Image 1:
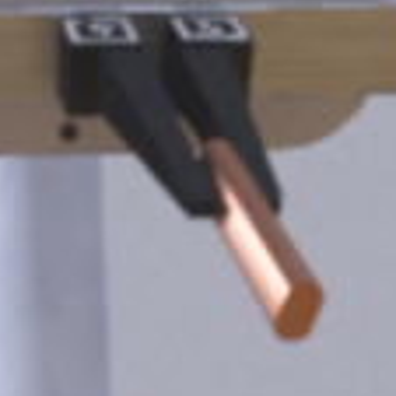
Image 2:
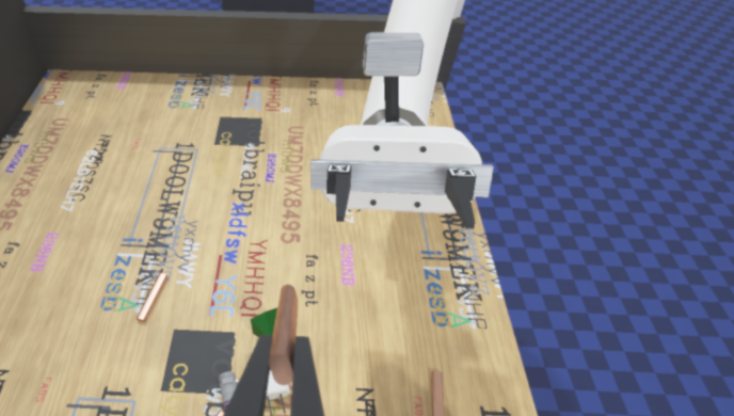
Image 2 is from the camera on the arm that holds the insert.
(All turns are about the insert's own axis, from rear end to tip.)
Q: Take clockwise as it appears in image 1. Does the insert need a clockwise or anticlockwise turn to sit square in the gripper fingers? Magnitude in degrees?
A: 16° anticlockwise
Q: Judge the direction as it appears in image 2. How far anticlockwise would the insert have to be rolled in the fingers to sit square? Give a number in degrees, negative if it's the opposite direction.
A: -16
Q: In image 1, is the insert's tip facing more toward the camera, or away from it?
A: Toward
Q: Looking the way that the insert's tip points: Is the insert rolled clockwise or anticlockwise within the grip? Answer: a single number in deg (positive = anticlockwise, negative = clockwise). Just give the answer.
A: 16
